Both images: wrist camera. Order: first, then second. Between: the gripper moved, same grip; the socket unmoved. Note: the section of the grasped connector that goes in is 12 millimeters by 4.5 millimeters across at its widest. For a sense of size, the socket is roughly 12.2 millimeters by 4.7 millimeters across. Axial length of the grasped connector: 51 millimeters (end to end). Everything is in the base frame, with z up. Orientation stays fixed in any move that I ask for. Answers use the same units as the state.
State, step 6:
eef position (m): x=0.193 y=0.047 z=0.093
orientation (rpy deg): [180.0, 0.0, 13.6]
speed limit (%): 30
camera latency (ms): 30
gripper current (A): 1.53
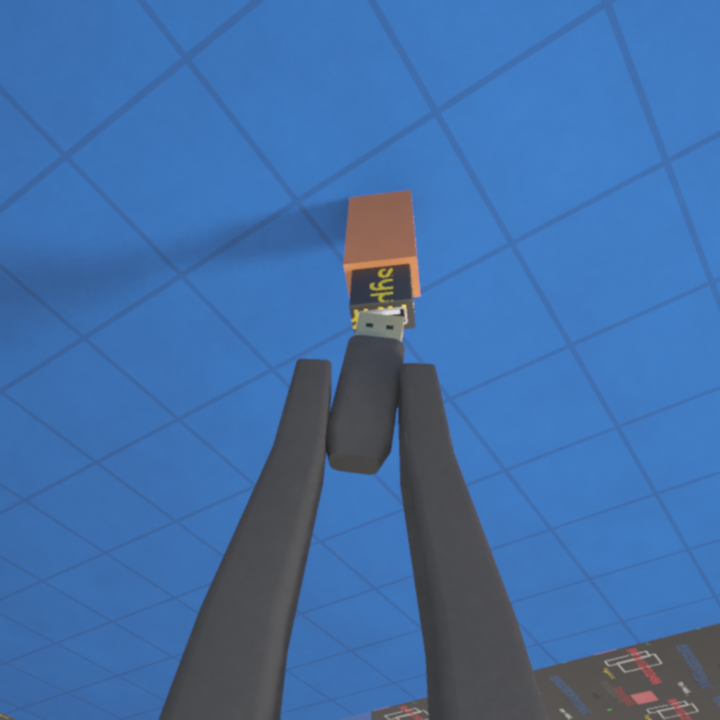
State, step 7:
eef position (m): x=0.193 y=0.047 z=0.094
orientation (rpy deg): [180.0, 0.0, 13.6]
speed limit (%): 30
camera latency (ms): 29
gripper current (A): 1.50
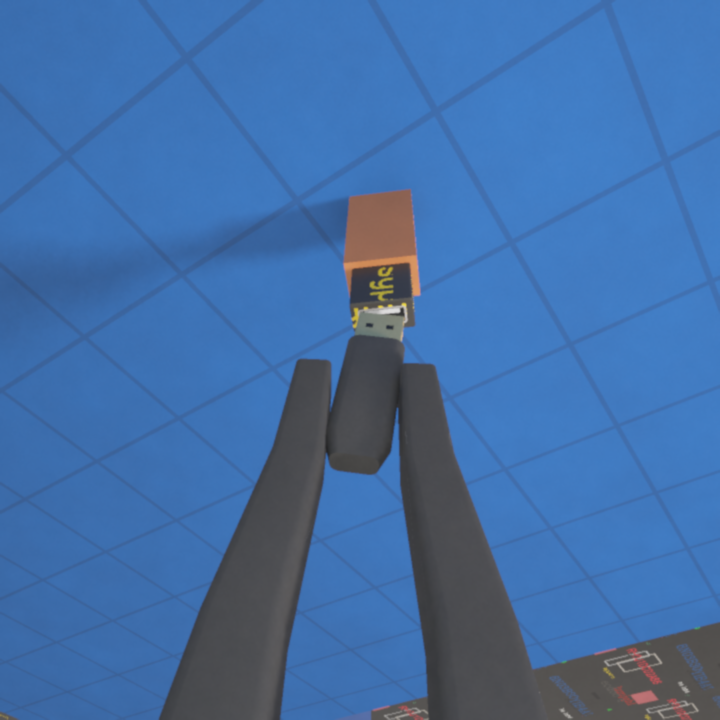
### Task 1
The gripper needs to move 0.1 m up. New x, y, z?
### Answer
x=0.193 y=0.047 z=0.194
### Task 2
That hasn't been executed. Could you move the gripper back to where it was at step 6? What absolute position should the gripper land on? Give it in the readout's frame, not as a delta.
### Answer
x=0.193 y=0.047 z=0.093
